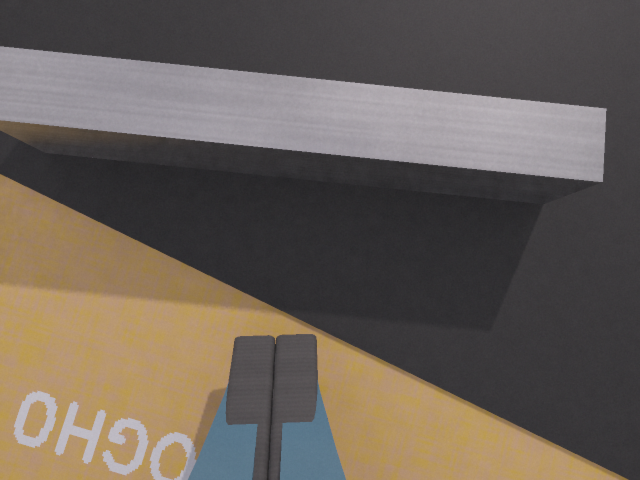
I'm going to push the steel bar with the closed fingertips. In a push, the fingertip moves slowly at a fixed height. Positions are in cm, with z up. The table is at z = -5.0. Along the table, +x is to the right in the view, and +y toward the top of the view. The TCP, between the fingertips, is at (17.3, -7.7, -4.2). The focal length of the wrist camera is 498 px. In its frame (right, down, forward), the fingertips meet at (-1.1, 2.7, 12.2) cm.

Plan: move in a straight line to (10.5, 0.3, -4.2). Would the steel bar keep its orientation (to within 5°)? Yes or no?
No

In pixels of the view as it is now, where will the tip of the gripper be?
(16, 34)

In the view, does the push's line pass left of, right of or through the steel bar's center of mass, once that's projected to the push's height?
Left of it
